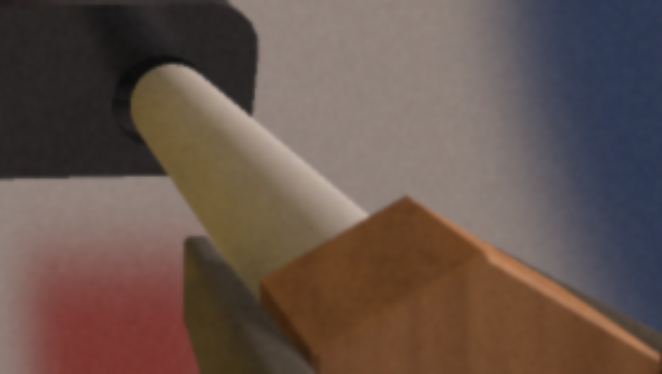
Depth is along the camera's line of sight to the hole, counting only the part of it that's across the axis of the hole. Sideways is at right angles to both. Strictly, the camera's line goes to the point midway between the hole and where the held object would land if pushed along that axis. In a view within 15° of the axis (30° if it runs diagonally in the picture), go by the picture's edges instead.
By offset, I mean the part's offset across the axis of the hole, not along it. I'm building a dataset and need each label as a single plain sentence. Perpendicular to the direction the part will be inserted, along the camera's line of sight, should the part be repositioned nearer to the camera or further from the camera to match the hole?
It should be repositioned further from the camera.

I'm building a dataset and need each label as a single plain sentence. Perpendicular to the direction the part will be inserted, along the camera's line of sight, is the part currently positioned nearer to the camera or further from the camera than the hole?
It is positioned nearer to the camera.

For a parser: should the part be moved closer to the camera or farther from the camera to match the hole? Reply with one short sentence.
It should be moved farther from the camera.

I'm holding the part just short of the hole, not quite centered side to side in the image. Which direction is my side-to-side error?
Rightward.

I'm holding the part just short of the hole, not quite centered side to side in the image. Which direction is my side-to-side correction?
Leftward.

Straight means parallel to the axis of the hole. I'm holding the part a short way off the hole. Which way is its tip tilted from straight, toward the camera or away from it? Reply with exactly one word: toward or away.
away
